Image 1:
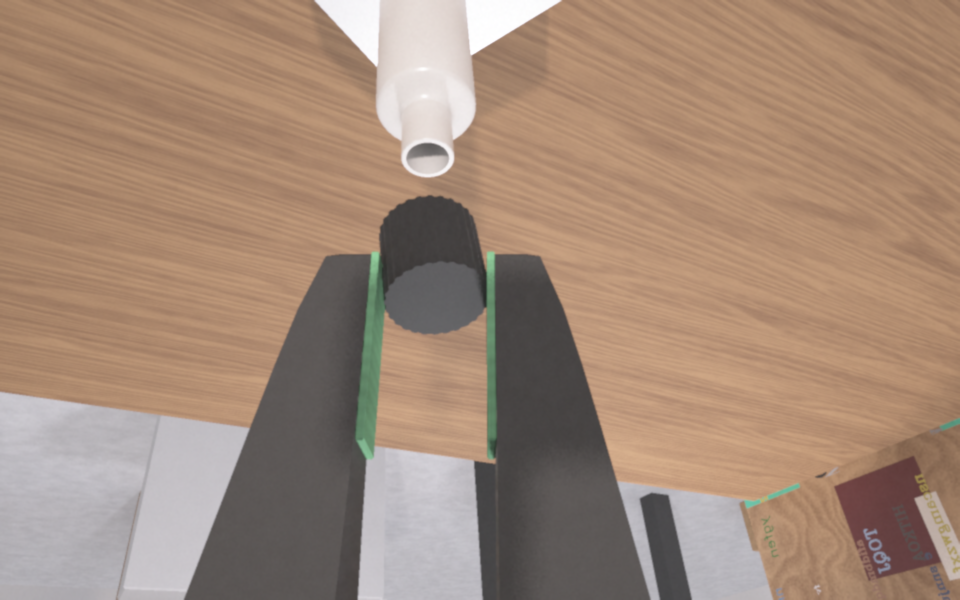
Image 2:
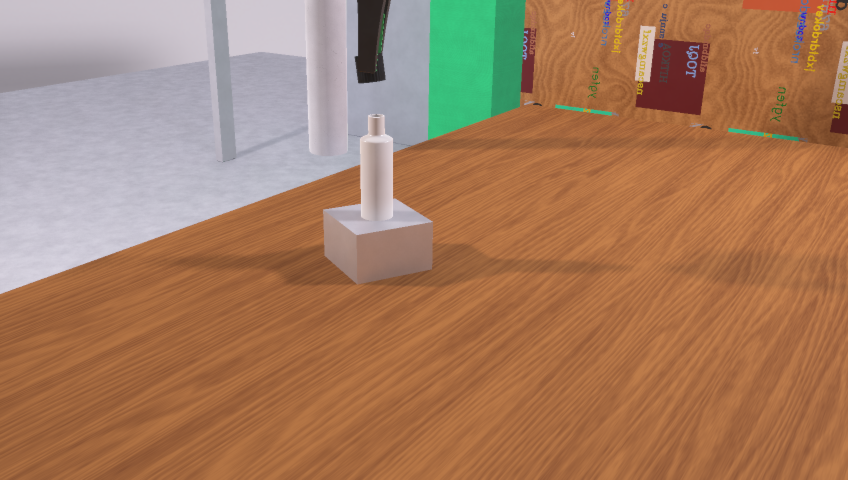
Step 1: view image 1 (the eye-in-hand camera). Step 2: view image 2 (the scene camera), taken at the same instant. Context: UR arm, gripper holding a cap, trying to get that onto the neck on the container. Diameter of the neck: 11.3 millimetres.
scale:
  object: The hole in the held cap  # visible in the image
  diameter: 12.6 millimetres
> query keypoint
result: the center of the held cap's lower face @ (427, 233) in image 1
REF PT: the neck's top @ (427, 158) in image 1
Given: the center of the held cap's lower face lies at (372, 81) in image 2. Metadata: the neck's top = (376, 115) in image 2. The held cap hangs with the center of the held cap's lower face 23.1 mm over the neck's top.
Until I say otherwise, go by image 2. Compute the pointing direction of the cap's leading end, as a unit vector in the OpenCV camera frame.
[0.12, 0.96, 0.27]
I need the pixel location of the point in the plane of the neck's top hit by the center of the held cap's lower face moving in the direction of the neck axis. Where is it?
(372, 115)
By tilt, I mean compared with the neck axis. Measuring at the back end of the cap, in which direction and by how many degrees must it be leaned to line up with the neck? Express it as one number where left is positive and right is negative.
-7.2°
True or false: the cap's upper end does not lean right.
true
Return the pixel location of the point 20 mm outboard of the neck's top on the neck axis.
(376, 86)
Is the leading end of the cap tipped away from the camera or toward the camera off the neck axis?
toward
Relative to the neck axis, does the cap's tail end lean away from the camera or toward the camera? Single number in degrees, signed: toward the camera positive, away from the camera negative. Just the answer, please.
-5.9
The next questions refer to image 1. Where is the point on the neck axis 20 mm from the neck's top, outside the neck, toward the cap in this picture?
(430, 230)
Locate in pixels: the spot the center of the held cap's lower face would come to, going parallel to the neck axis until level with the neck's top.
(425, 149)
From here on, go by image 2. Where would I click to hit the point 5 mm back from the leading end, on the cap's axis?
(370, 73)
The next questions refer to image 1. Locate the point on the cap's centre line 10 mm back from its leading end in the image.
(433, 270)
